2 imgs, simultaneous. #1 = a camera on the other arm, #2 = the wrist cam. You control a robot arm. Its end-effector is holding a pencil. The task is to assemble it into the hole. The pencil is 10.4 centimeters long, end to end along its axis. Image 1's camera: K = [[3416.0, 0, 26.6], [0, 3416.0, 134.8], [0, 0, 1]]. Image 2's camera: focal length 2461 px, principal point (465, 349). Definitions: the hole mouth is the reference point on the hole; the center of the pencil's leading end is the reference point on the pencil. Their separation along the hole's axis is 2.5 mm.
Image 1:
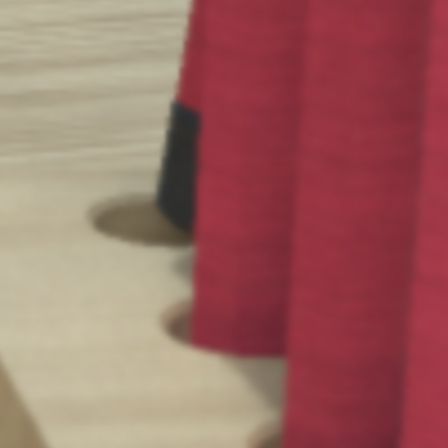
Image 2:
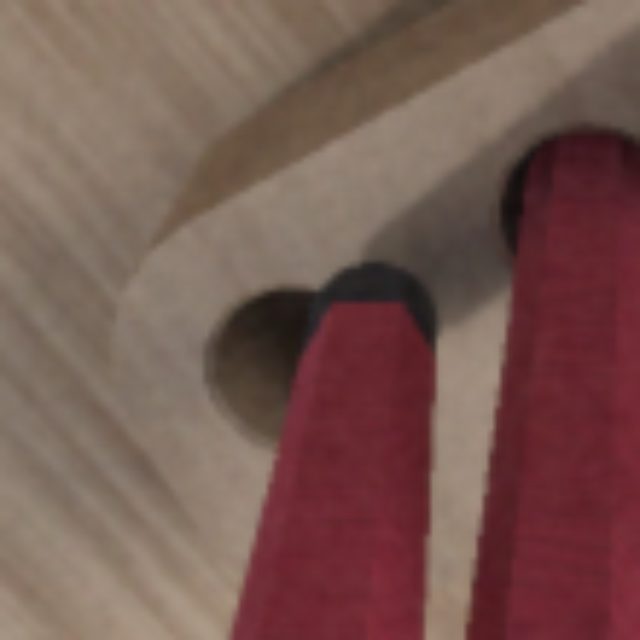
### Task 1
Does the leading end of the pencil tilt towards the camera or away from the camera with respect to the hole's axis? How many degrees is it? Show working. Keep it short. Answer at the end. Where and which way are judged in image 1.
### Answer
If it were straight, the pencil would be seen about 70° from end-on
It's seen about 65° from end-on
Its back end leans 70 - 65 = 5° towards the camera, so its leading end points away from the camera
=> Away, 5°
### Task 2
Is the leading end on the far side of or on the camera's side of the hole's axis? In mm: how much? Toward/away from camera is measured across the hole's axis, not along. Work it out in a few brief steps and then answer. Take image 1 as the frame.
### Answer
Image 1: leading end at (208, 220), hole at (167, 219)
Image 2: leading end at (374, 321), hole at (296, 370)
Let g be the gap along the axis, d the offset away from image 1's camera, and s the offset to the right in image 1
s ≈ 3.3 mm
In image 1 it looks 0.1 mm out along the axis: 0.94 g + 0.34 d = 0.1
In image 2 it looks 4.0 mm across the axis (right is positive): -0.84 d - 0.54 s = 4.0
Solving: g = 2.6 mm, d = -6.9 mm
=> Camera's side, 6.9 mm
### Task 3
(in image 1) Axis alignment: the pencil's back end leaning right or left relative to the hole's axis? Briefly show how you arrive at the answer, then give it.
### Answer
Leading end at (208, 220)
10 mm back along its center line: (228, 105)
If it were straight, that would be at (214, 99)
The difference has a component of 14.2 px right
At about 12.91 px/mm, that's 14.2 / 12.91 = 1.1 mm
Its back end leans asin(1.1 / 10) = 6° that way, so its leading end points left
=> Right
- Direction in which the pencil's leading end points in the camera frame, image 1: [-0.14, 0.90, 0.41]
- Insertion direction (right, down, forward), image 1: [-0.03, 0.95, 0.32]
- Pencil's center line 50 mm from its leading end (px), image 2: (337, 566)
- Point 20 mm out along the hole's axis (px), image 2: (255, 492)
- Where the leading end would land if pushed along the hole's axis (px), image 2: (377, 308)
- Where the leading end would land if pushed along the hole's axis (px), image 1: (206, 250)
